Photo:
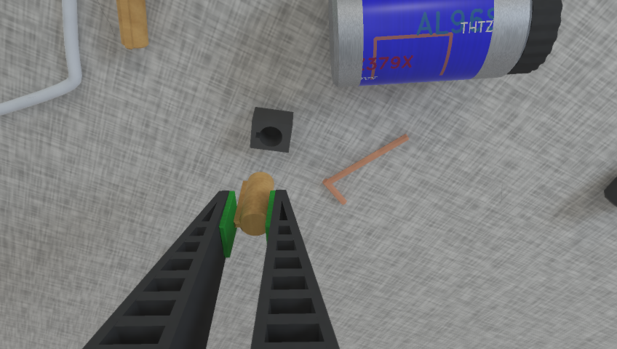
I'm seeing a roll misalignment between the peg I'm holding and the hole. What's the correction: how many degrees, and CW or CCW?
10° CW

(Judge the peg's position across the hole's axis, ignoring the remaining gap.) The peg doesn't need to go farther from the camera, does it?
No, it doesn't.

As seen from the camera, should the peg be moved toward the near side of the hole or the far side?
near

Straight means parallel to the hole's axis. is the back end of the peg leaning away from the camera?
no

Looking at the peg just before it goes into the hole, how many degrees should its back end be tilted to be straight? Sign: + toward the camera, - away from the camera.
-6°

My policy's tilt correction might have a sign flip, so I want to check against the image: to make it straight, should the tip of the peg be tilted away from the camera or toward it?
The tip should be tilted toward the camera.

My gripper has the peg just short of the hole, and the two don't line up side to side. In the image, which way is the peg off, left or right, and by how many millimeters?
Left, 1.6 mm
